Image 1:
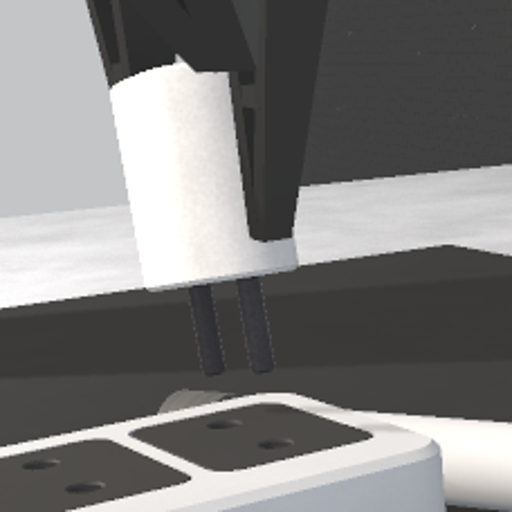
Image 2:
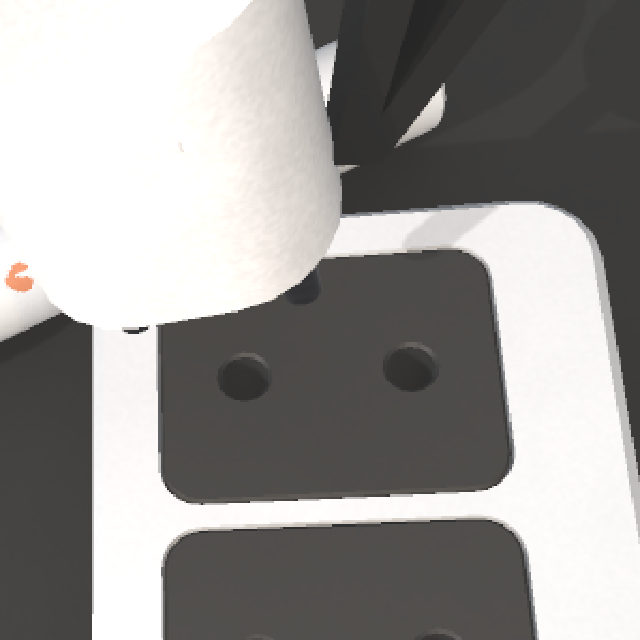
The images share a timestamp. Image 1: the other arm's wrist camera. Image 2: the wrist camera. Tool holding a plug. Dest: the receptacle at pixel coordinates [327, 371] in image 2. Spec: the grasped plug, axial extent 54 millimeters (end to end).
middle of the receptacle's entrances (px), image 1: [249, 433]
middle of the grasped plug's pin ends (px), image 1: [238, 373]
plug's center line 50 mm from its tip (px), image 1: [189, 94]
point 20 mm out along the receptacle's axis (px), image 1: [237, 321]
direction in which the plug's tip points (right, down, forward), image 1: [0.15, 0.98, 0.15]
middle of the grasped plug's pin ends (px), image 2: [218, 305]
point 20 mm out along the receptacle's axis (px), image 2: [334, 281]
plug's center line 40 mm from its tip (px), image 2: [120, 72]
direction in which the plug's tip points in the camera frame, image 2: [0.31, 0.35, 0.88]
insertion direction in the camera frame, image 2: [0.15, 0.35, 0.92]
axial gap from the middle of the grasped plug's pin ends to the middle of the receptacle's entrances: 8.0 mm
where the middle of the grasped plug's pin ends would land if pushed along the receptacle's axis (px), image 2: [221, 339]
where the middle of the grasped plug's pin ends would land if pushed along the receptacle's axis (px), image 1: [243, 416]

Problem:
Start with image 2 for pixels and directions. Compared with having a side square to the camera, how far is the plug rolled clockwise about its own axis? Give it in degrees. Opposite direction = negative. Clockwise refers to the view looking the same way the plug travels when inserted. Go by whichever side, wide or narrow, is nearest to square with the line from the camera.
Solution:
+16

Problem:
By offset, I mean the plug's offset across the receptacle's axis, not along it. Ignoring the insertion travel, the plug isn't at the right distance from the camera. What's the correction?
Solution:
Bring it closer to the camera.

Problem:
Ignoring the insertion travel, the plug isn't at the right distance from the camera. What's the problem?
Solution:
It's too far from the camera.

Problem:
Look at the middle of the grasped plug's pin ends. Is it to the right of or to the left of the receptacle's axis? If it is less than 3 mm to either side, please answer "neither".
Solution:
left

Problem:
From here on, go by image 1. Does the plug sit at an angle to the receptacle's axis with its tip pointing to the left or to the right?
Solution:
right

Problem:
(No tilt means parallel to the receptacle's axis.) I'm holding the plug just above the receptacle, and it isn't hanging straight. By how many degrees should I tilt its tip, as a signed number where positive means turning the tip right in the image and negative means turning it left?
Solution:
-4°
